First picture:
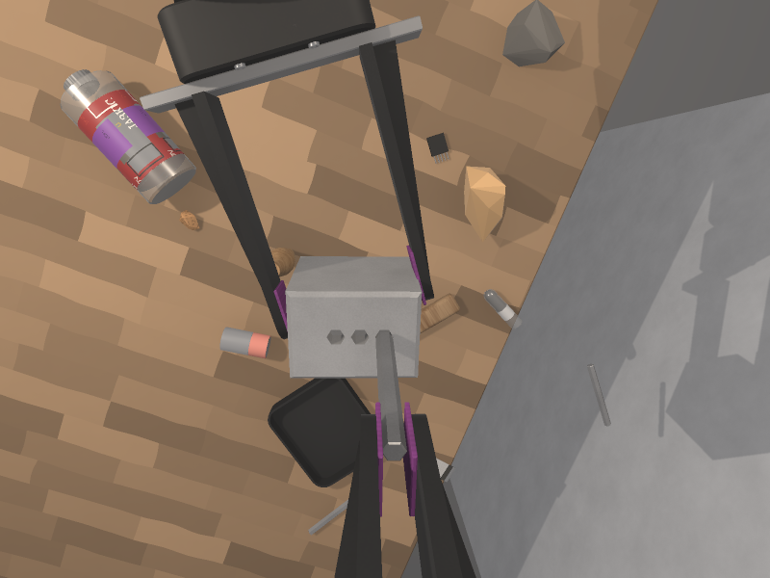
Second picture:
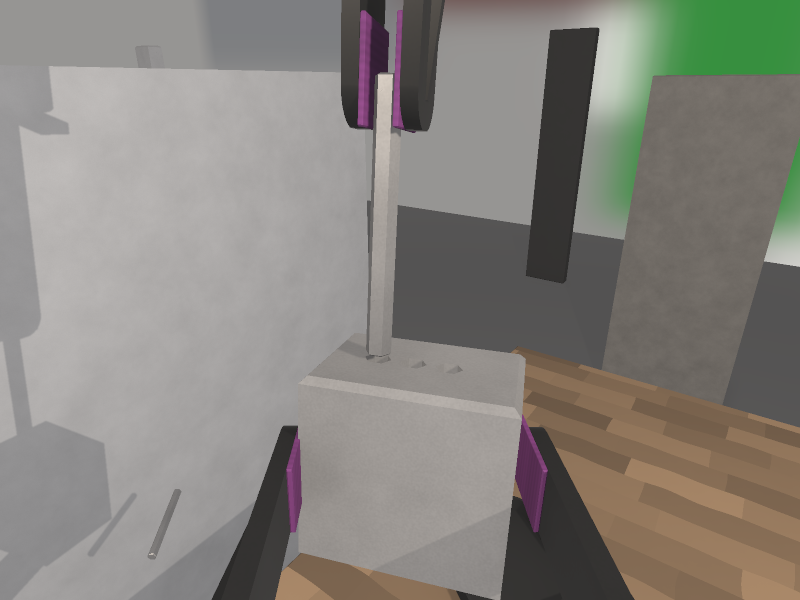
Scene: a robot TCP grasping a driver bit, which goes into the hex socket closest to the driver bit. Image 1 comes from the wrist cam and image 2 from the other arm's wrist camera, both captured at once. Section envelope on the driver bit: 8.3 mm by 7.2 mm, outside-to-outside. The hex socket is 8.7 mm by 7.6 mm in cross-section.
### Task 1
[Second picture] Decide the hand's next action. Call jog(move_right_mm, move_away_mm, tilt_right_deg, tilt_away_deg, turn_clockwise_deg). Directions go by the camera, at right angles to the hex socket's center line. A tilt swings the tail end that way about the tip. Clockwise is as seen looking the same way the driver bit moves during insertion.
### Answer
jog(0.0, 0.0, 0, 0, 0)
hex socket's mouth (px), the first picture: (384, 337)
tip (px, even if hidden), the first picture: (384, 338)
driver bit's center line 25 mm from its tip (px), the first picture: (386, 364)
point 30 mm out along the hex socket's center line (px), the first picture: (386, 368)
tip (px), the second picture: (378, 352)
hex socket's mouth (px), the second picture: (378, 358)
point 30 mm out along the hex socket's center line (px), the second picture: (381, 266)
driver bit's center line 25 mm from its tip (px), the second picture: (381, 276)
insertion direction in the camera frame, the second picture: [-0.05, 0.96, 0.26]
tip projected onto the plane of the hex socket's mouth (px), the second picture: (378, 358)
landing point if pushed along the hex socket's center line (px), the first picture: (384, 337)
